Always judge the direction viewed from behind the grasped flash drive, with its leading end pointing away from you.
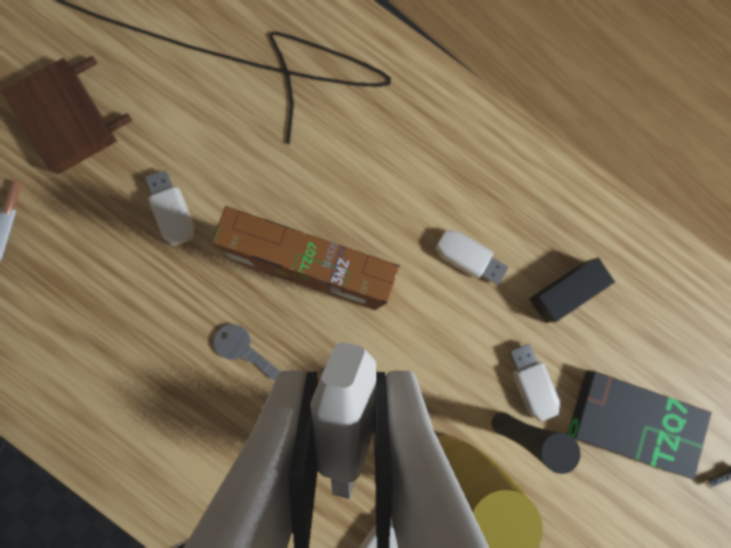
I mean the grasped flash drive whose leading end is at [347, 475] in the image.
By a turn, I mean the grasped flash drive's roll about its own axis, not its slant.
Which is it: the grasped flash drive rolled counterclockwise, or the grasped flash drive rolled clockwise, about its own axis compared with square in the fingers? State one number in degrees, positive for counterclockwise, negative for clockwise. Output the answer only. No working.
-16
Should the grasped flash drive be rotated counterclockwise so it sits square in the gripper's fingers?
Yes
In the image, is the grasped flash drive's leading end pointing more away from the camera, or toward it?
Away
